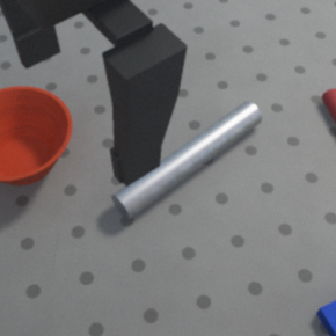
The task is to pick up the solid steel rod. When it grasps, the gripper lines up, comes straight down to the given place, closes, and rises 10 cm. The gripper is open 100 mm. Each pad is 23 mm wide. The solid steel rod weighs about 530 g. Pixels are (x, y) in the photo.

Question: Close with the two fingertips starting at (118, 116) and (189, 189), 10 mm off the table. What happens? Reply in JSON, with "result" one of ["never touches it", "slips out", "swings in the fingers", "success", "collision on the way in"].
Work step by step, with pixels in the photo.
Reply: Way in: clear.
The fingers overlap it by 14 mm from their tips.
Width at the pads: 24 mm
Once gripped, the pads press on it head-on.
Weight: about 530 g
Center of mass: (190, 157), 21 mm horizontally from the middle of where it's gripped
The pads can hold that.
Answer: {"result": "success"}
